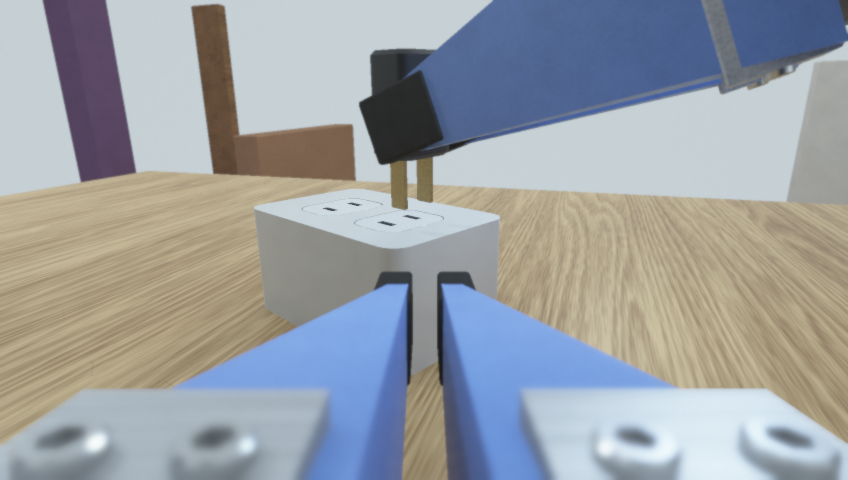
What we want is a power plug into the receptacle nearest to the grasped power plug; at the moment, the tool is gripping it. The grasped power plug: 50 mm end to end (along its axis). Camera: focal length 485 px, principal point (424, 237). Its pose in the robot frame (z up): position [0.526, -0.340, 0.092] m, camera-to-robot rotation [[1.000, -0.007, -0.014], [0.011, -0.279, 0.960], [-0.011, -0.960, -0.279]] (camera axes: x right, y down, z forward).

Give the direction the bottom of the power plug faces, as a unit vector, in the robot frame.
[0.00, 0.04, -1.00]

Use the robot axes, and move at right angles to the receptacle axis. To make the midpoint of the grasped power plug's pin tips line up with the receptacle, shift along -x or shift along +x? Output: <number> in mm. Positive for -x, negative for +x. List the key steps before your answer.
Move right ≈ -4.8 mm, along [1.00, 0.05, 0.00]
Move farther from the camera ≈ 10.1 mm, along [-0.05, 1.00, 0.00]
x: -4.8 × 1.0 + 10.1 × -0.05 = -5.3 mm
Answer: 5.3

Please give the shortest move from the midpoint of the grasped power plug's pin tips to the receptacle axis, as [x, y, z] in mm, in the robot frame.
[-5.3, 9.8, 0.0]

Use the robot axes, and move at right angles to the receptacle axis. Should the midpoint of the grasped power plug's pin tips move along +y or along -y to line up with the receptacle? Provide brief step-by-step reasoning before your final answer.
Move right ≈ -4.8 mm, along [1.00, 0.05, 0.00]
Move farther from the camera ≈ 10.1 mm, along [-0.05, 1.00, 0.00]
y: -4.8 × 0.05 + 10.1 × 1.0 = 9.9 mm
Answer: +y

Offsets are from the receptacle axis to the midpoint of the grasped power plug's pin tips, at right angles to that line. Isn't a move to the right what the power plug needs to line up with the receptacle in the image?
No

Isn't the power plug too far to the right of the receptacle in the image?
Yes

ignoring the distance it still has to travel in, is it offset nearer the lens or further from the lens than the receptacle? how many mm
nearer the lens, 10.1 mm

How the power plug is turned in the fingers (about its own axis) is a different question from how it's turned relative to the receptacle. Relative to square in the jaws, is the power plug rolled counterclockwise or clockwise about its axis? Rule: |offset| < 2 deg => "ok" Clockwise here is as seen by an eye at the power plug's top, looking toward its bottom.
Clockwise

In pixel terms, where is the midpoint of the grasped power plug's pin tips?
(412, 205)

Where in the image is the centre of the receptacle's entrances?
(399, 220)

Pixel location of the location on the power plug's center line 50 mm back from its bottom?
(409, 50)

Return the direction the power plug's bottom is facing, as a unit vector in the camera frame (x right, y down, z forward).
[0.01, 0.95, 0.31]

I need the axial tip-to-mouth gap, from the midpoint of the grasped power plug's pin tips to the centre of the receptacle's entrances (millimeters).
7.8 mm

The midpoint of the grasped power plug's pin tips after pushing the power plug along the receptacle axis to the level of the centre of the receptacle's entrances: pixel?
(413, 227)
